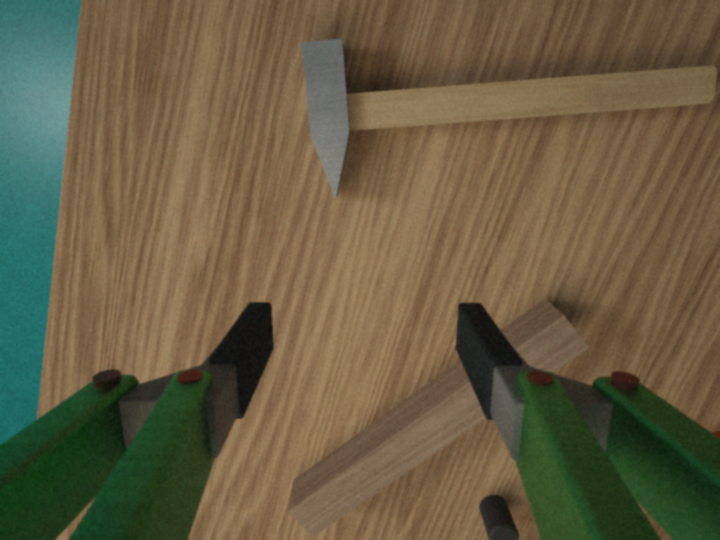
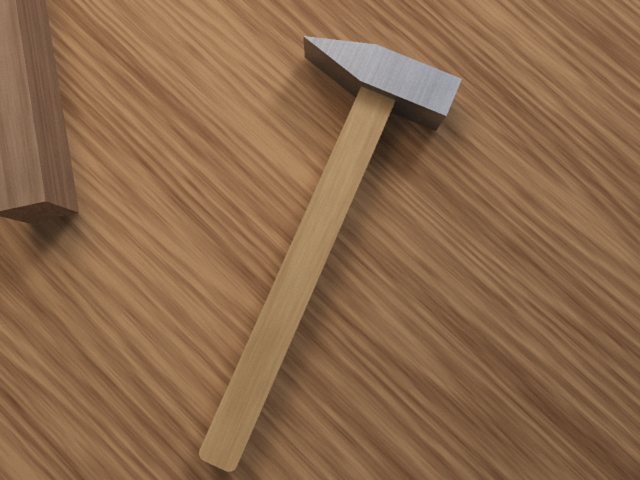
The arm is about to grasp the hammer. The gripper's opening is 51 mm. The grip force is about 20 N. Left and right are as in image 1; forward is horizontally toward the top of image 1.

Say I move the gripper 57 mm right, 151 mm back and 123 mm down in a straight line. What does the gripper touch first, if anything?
Nothing
